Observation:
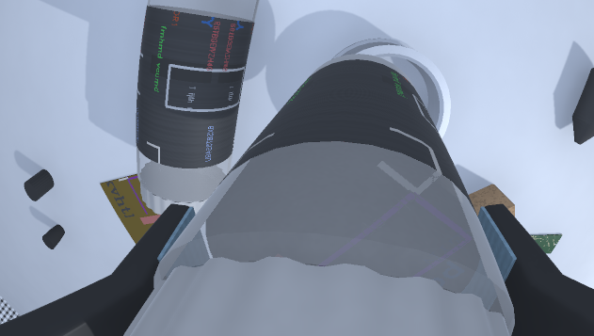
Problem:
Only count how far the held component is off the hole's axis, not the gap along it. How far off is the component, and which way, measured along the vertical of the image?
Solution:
8.0 mm toward the top
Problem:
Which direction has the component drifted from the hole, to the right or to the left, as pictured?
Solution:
It has drifted to the left.
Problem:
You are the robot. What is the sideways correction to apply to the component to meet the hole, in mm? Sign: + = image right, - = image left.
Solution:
+19.5 mm
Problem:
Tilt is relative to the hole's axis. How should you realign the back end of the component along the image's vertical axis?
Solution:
Tilt it up
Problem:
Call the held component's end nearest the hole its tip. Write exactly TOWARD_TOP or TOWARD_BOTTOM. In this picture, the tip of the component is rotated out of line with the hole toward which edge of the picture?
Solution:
TOWARD_TOP
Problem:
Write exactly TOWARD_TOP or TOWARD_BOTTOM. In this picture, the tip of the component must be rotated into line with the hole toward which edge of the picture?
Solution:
TOWARD_BOTTOM
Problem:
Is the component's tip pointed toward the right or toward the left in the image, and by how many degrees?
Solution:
Toward the right, 11°
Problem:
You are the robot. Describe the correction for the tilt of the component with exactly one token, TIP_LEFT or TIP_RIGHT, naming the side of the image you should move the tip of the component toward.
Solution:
TIP_LEFT
